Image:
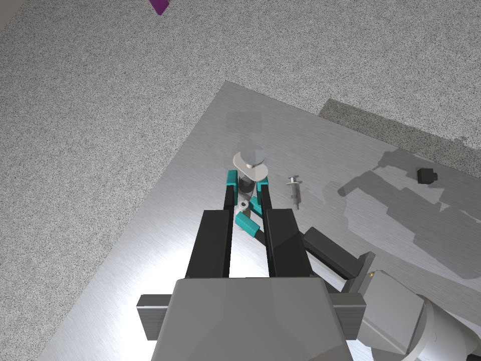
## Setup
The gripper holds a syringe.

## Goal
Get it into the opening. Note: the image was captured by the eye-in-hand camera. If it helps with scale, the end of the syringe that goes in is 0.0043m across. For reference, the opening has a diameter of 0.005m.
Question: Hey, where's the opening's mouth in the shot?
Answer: [243, 204]
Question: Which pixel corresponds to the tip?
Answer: [243, 199]
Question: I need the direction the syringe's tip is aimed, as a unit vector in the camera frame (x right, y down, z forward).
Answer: [-0.08, 0.49, 0.87]
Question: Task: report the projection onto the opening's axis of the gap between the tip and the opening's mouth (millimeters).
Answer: 11.2
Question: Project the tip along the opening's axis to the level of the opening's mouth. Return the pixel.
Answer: [242, 204]
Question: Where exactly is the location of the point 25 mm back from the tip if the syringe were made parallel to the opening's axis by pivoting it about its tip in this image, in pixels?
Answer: [244, 187]
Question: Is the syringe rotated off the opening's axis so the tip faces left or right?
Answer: Left
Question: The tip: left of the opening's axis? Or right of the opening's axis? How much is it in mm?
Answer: 0.8 mm left
